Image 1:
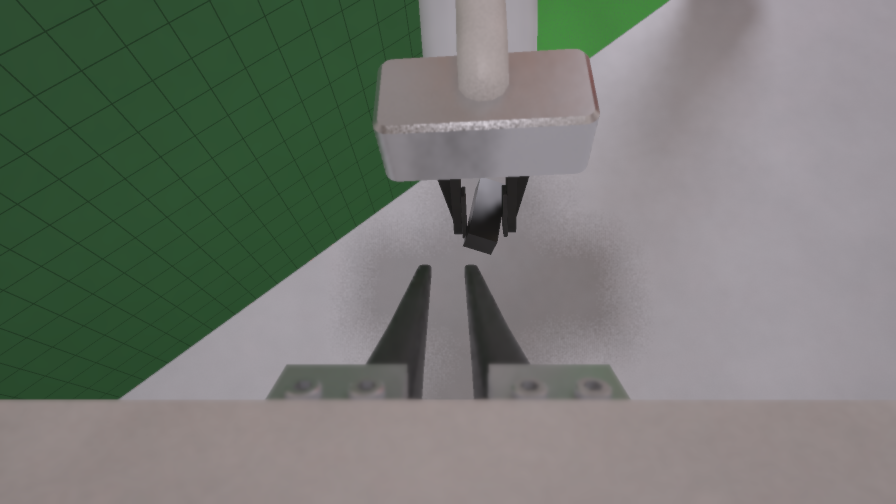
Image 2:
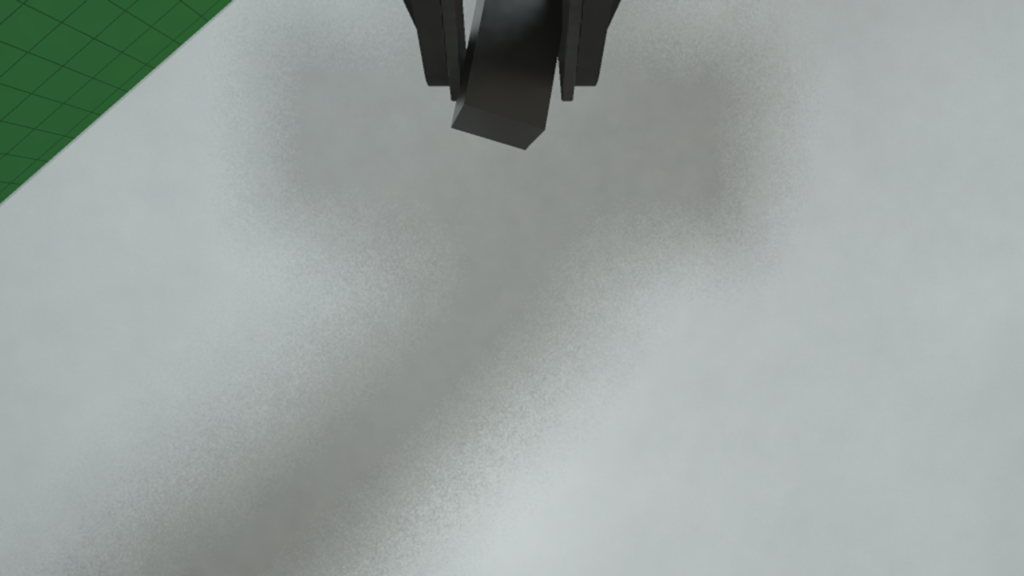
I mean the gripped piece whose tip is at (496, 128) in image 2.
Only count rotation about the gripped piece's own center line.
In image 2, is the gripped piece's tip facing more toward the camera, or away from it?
Toward
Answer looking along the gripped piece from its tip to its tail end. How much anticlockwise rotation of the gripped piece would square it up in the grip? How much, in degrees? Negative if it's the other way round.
18
